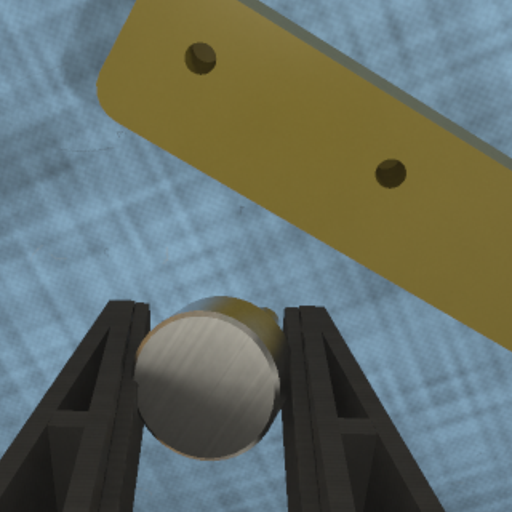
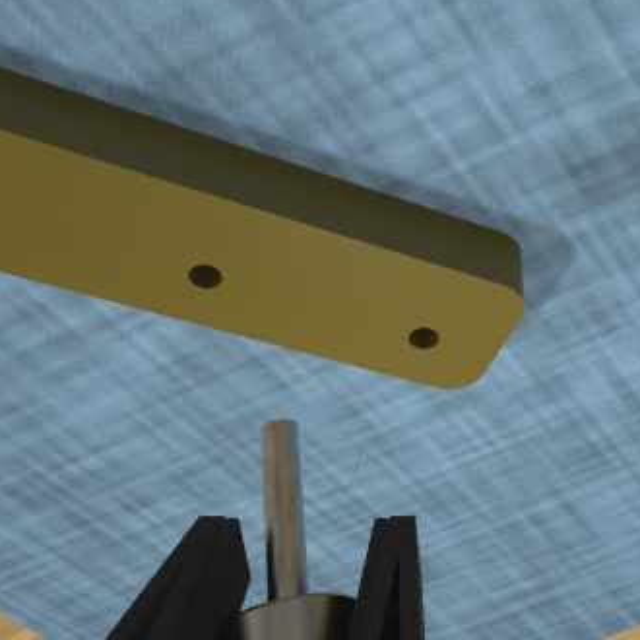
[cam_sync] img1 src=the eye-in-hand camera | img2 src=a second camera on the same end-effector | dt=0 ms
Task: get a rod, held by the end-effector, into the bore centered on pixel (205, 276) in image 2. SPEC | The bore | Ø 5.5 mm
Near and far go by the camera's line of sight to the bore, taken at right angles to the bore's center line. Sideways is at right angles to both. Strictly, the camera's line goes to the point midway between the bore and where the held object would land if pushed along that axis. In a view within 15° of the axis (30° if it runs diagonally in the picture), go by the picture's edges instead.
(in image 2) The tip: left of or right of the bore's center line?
Right
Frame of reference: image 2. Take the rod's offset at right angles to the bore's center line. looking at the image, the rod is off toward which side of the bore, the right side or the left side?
the right side
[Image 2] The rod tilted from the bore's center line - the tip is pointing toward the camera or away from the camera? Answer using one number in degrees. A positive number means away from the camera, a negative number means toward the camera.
-12
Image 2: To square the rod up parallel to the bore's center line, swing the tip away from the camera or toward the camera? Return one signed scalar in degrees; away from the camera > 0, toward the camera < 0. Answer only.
12
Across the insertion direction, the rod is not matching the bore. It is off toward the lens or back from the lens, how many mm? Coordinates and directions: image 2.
Toward the lens, 16.6 mm.
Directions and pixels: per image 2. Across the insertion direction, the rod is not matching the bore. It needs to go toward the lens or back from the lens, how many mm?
Back from the lens, 16.6 mm.
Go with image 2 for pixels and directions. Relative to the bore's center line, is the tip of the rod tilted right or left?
Left
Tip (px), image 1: (263, 323)
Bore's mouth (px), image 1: (390, 173)
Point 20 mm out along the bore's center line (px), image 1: (402, 215)
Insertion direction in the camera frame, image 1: [0.07, -0.41, 0.91]
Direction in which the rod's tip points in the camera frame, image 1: [0.22, -0.12, 0.97]
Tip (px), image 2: (279, 427)
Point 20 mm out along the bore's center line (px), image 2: (174, 373)
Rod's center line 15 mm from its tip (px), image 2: (285, 548)
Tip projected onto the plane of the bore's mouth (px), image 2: (319, 223)
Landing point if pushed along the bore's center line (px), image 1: (274, 220)
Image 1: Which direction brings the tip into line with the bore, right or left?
Right
